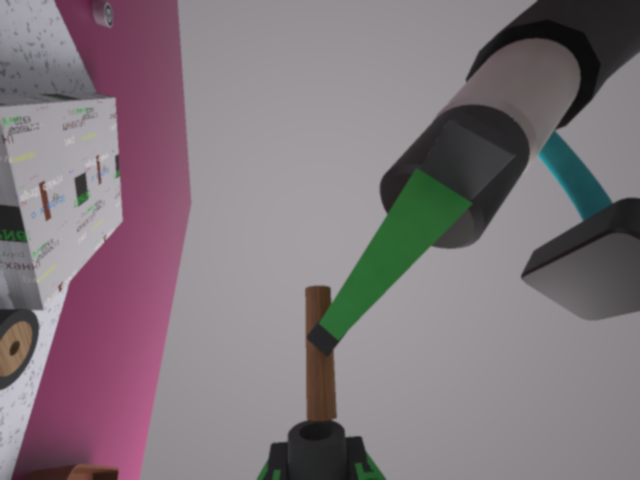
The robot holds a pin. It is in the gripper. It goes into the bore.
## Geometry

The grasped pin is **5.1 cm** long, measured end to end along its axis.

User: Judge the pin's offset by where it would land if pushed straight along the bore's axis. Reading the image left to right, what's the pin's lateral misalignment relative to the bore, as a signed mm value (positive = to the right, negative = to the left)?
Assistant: +2.3 mm
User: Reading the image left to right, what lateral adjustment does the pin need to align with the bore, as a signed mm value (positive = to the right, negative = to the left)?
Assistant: -2.3 mm
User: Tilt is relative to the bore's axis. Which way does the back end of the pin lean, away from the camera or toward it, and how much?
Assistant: Away from the camera, 12.1 degrees.
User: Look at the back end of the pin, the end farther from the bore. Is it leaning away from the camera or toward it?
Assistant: Away
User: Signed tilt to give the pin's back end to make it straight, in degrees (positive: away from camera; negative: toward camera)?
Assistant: -12.1°
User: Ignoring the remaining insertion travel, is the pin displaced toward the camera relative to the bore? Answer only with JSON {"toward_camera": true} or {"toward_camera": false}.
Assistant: {"toward_camera": false}
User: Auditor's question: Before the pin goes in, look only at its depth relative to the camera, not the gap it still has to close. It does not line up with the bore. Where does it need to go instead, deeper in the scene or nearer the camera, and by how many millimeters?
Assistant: Nearer the camera, 3.7 mm
